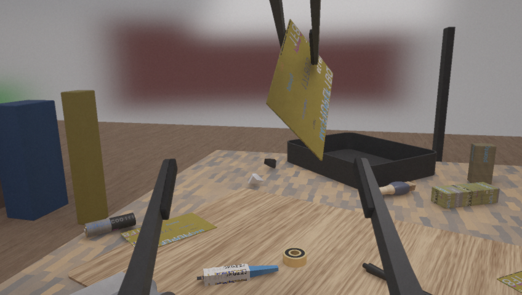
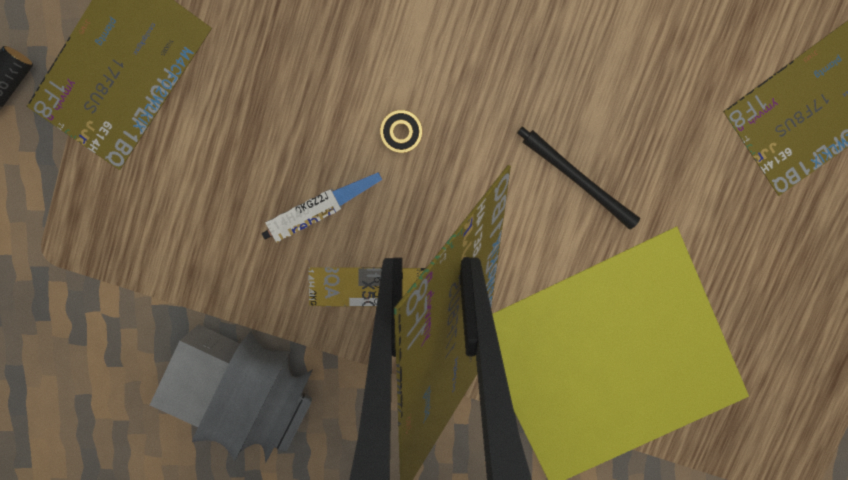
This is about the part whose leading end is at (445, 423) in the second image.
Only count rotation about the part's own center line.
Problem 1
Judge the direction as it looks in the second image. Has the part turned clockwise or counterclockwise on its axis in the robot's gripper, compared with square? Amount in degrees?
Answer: 31.1° clockwise
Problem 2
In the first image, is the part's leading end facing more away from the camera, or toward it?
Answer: toward
